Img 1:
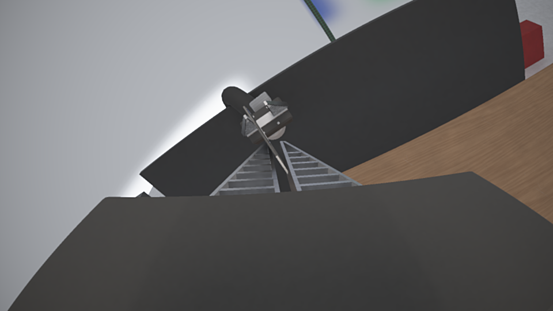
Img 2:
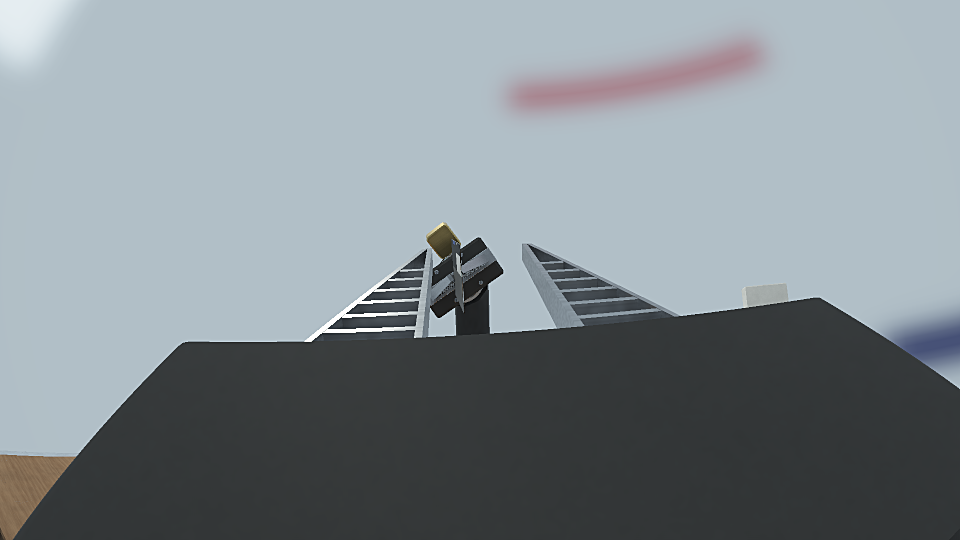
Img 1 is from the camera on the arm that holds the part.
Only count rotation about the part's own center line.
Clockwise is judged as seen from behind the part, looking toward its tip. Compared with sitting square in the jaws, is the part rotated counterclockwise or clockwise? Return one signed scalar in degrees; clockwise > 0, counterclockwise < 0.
-31
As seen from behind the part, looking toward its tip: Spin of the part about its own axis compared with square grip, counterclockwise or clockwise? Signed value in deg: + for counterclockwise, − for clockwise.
31
